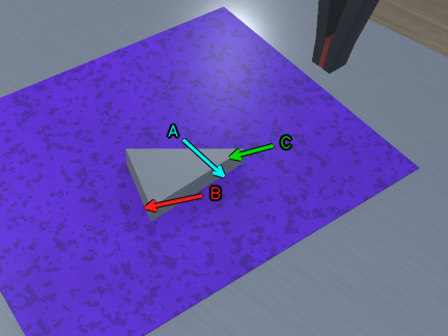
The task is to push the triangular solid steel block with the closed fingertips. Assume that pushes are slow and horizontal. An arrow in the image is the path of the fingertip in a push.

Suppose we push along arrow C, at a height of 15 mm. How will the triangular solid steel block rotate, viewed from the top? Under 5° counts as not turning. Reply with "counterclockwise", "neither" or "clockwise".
neither
